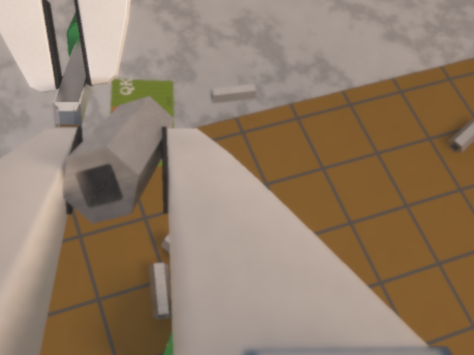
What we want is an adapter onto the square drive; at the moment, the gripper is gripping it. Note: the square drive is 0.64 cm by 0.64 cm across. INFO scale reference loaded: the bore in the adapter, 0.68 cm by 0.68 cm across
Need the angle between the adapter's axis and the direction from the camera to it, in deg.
19
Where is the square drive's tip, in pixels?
(66, 117)
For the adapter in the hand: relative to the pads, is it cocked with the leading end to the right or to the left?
Right
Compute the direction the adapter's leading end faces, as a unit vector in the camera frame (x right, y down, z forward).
[0.15, -0.32, 0.93]
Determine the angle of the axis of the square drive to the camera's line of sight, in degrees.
25
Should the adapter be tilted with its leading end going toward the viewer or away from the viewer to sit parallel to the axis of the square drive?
Toward
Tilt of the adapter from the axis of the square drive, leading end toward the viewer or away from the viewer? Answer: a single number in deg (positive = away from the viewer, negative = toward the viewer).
6
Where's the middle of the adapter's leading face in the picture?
(143, 126)
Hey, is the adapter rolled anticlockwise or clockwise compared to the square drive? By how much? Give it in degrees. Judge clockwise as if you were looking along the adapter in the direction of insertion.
19° anticlockwise
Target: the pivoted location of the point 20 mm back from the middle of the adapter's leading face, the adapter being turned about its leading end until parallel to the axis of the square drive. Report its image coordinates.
(142, 168)
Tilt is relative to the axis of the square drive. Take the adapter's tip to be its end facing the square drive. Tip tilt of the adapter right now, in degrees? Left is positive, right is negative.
-12°
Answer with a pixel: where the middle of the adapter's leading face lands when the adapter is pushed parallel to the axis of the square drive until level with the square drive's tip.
(144, 120)
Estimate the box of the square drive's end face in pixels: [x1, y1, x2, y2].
[54, 107, 78, 127]
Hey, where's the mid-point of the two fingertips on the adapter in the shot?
(122, 144)
